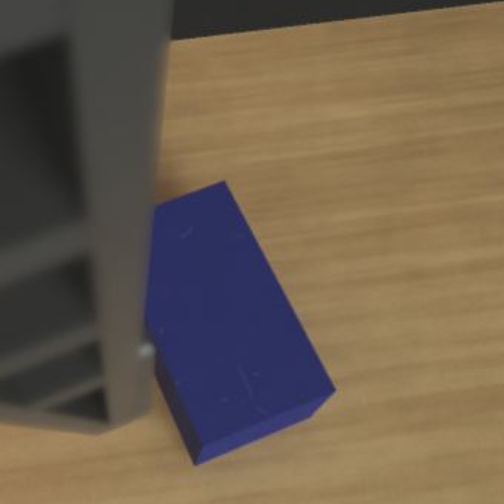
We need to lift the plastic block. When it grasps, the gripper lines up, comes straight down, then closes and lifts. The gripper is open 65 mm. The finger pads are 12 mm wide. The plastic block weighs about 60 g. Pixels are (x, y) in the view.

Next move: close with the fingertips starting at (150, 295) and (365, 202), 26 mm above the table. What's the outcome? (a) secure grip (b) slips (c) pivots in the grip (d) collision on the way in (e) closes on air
d
